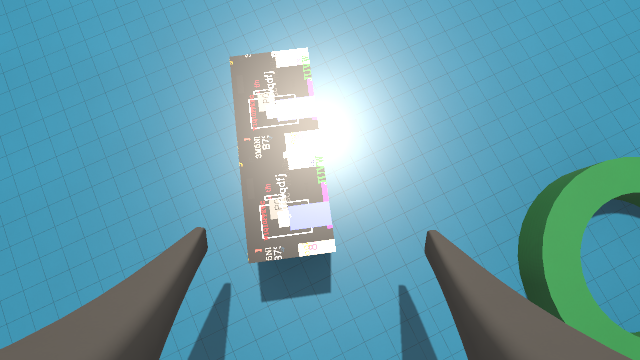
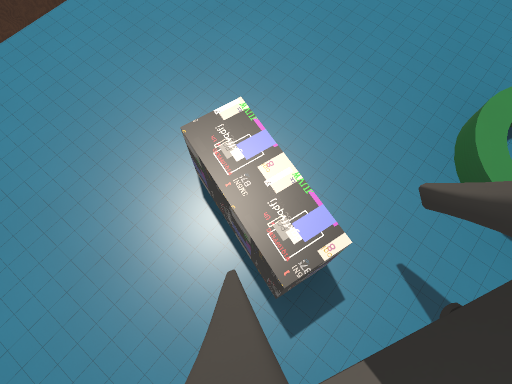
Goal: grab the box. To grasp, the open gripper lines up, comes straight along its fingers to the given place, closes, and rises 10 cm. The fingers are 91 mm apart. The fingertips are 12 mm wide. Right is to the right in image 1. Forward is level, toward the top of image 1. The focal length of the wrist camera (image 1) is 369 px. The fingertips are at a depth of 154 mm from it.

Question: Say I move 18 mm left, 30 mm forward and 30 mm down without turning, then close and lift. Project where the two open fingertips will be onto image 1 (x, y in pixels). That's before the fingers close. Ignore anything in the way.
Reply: (192, 180) and (370, 182)

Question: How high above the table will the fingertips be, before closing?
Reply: 33 mm

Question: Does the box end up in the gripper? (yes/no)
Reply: yes

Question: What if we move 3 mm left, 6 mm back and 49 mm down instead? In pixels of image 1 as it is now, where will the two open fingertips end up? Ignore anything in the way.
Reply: (226, 252) and (393, 254)

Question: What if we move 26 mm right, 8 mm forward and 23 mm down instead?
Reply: (276, 223) and (465, 225)

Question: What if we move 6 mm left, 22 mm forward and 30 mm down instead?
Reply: (214, 196) and (393, 198)
